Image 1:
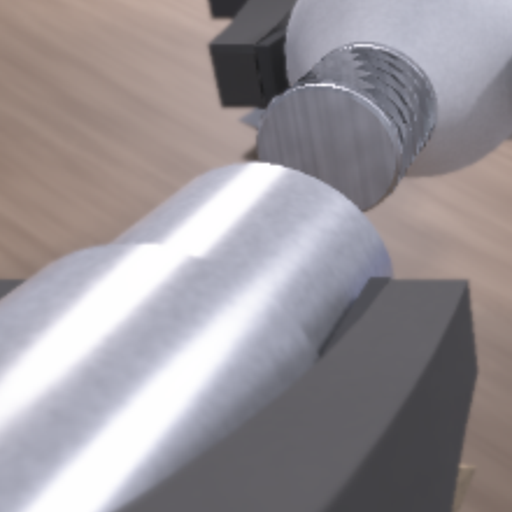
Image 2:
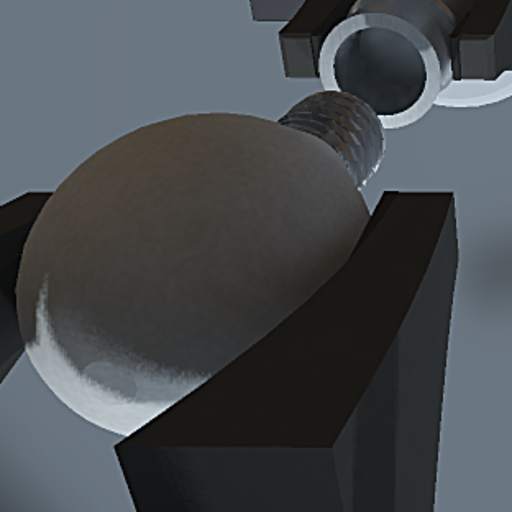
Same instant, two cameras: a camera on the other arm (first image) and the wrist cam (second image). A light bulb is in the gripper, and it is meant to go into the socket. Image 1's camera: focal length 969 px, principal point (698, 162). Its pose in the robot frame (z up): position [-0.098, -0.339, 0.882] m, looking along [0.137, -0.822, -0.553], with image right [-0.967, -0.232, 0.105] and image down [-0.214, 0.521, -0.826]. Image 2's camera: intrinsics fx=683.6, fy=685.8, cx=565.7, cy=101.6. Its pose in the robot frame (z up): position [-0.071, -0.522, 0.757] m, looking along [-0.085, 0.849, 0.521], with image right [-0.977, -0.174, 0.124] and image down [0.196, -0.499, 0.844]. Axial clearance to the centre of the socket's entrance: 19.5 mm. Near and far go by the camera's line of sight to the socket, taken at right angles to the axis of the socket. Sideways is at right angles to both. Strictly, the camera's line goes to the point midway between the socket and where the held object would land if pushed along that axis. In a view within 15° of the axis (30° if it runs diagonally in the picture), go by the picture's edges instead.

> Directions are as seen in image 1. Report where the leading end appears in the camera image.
(327, 154)
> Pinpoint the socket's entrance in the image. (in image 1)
(275, 274)
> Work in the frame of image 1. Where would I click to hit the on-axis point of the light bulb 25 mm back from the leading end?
(390, 85)
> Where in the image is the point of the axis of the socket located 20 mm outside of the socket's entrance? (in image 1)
(352, 189)
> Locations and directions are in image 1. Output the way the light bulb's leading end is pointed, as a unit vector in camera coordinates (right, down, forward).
[0.01, 0.39, -0.92]
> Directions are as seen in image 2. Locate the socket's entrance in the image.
(380, 72)
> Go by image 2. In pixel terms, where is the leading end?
(339, 135)
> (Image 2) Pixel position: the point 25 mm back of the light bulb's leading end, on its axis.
(269, 210)
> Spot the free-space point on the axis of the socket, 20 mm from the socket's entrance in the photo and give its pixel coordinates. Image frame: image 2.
(347, 111)
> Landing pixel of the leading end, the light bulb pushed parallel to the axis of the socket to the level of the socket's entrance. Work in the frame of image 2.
(371, 94)
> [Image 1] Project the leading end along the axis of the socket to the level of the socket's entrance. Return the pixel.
(246, 232)
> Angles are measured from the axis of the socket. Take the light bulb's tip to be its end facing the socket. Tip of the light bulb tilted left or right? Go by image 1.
Right
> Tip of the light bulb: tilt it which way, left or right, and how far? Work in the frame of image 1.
2.0° to the left
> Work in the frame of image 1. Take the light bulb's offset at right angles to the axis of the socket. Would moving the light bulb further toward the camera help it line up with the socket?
No
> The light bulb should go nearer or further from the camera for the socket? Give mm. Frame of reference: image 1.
Further, 2 mm.
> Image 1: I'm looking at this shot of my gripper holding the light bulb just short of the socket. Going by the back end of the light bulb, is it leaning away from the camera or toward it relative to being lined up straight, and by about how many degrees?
Away from the camera, 2.1°
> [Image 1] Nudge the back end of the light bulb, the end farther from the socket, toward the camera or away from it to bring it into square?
Toward the camera
